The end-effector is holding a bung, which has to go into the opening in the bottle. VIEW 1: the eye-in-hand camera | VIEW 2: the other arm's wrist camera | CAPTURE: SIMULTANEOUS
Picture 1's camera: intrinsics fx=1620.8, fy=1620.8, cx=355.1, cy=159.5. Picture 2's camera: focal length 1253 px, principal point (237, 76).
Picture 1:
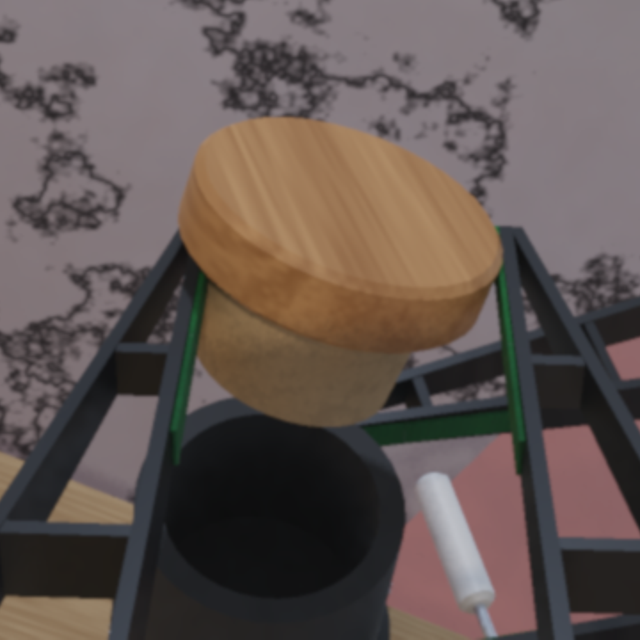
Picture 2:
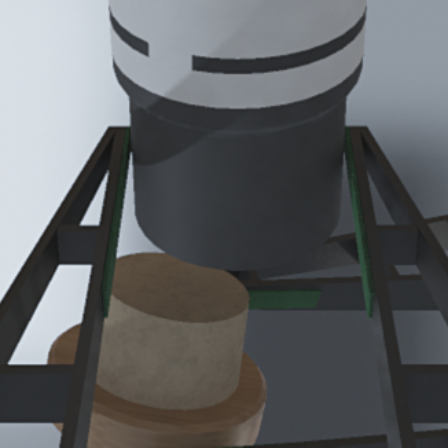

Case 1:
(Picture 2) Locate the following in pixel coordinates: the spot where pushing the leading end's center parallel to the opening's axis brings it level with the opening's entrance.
(173, 217)
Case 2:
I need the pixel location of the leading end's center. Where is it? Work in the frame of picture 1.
(291, 360)
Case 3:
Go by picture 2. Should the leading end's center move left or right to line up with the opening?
right
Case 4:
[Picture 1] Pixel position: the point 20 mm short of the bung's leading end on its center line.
(341, 227)
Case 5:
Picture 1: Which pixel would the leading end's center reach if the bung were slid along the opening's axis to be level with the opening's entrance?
(280, 431)
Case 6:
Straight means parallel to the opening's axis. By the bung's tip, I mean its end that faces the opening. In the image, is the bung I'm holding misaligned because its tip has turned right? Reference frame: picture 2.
Yes
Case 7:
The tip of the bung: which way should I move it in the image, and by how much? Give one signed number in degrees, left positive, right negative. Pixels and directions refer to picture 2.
11.8°
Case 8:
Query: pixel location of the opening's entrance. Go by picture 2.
(237, 204)
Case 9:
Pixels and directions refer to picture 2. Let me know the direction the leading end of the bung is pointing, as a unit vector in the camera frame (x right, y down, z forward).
[0.20, -0.94, -0.27]
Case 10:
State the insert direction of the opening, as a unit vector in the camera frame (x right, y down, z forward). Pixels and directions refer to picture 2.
[0.00, -0.86, -0.51]
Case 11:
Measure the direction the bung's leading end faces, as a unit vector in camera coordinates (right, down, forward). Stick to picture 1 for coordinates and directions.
[-0.32, 0.84, 0.43]
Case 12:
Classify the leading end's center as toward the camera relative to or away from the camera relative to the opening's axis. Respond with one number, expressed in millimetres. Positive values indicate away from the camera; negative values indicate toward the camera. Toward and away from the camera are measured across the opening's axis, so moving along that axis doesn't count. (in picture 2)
-3.3
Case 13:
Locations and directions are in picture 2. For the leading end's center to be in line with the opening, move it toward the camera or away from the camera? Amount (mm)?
away, 3.3 mm
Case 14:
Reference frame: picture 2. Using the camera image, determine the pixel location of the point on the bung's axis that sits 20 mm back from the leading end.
(154, 389)
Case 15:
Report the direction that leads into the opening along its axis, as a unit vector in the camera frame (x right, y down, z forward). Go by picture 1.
[-0.13, 0.73, 0.67]
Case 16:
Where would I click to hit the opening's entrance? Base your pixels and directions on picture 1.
(271, 501)
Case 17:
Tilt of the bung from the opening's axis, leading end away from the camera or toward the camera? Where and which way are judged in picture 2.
away
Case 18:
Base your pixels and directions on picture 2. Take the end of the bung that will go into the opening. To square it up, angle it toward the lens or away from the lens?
Toward the lens
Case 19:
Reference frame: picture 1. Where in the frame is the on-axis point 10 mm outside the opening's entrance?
(279, 453)
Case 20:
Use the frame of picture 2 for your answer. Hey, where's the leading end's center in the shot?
(175, 285)
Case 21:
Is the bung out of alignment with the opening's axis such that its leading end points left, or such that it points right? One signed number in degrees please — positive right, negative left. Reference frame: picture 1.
-9.6
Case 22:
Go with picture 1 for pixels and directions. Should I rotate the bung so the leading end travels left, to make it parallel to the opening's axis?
no
